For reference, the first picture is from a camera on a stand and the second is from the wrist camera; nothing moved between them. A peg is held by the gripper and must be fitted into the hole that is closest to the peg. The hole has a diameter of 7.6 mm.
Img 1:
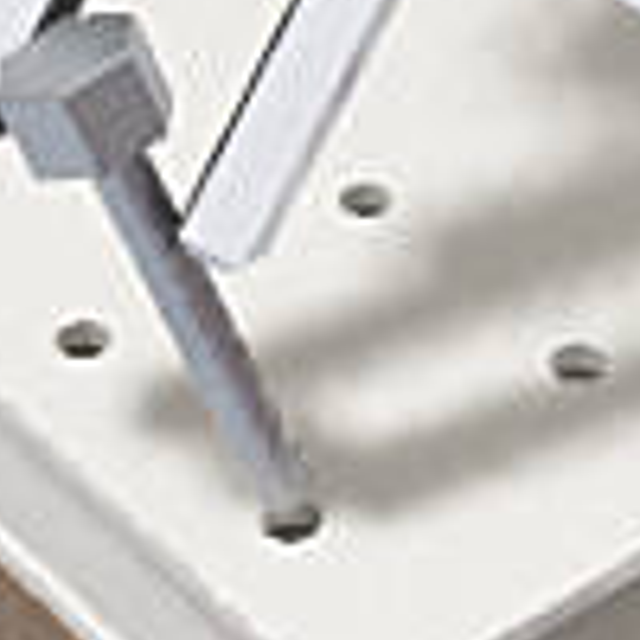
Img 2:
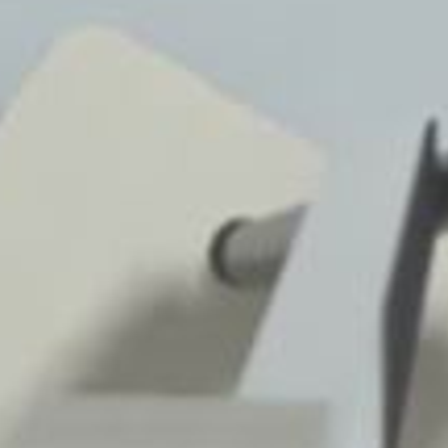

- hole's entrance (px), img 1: (290, 521)
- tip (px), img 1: (285, 490)
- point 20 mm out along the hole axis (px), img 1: (285, 395)
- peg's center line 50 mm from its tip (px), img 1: (116, 158)
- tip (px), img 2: (255, 256)
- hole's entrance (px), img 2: (242, 252)
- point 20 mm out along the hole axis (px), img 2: (272, 226)
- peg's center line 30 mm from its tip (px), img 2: (413, 203)
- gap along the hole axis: 4 mm
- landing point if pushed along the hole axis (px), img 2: (250, 260)
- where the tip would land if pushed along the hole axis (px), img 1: (286, 514)
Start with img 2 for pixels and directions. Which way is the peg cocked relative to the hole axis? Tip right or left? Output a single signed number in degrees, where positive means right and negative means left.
-21
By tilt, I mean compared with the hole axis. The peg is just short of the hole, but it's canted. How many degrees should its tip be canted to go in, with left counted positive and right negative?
-21°
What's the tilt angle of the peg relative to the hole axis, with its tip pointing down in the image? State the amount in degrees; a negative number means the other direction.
4
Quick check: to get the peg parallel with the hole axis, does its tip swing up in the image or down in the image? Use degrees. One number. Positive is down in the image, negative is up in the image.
-4
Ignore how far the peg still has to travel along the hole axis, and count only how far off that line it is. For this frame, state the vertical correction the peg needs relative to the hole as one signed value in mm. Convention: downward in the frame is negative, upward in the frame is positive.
+1 mm
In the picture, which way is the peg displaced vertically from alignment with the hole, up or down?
Down
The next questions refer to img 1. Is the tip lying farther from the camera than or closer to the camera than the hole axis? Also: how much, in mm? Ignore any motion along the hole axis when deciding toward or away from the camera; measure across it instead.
farther, 1 mm
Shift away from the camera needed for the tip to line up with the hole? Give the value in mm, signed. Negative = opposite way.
-1
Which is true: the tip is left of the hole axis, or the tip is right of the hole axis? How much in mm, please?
0 mm
